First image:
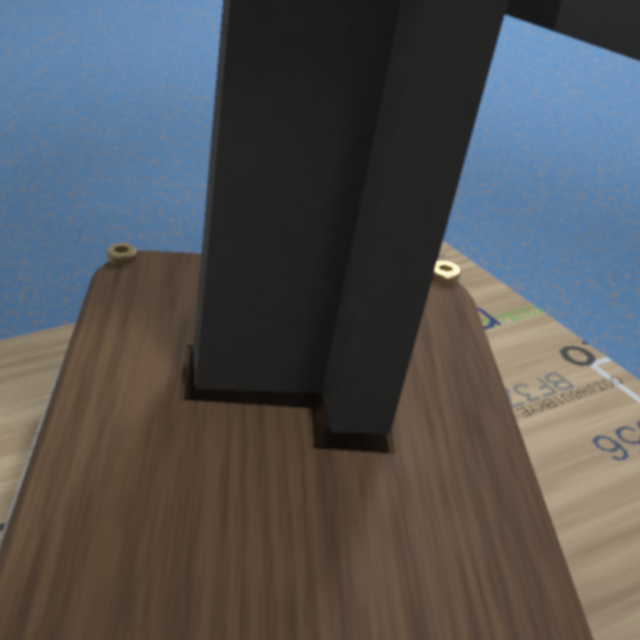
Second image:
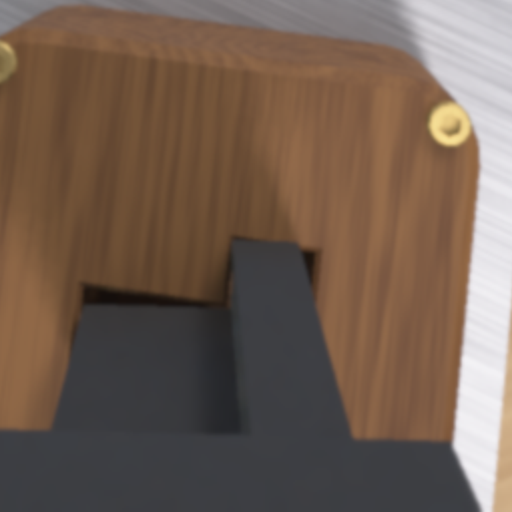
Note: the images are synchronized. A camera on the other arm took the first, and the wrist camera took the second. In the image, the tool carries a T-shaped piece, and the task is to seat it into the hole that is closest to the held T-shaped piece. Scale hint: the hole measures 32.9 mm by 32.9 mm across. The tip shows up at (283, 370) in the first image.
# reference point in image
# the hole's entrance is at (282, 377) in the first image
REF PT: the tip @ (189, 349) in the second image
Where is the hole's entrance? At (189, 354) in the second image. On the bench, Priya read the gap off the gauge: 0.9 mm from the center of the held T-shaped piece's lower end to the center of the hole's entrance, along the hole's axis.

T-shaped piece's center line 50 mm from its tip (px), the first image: (330, 82)
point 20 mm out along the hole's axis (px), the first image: (293, 277)
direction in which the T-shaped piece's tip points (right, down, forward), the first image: [-0.07, 0.81, 0.58]
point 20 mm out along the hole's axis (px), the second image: (180, 406)
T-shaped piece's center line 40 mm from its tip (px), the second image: (188, 470)
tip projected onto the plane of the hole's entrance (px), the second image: (190, 347)
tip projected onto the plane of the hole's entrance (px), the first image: (283, 374)
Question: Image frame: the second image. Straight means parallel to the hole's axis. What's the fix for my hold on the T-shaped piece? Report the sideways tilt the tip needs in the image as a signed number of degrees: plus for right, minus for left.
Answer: 2.7°
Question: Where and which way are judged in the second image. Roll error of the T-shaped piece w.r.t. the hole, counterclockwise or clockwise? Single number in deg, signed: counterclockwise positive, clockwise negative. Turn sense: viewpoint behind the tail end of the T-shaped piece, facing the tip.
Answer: 6.0
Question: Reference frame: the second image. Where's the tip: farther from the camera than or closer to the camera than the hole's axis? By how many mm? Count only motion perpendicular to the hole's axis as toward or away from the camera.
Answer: closer, 0.9 mm
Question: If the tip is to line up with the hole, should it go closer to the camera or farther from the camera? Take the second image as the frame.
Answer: farther
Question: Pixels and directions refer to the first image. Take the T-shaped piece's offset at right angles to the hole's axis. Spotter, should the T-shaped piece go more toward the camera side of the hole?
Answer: Yes
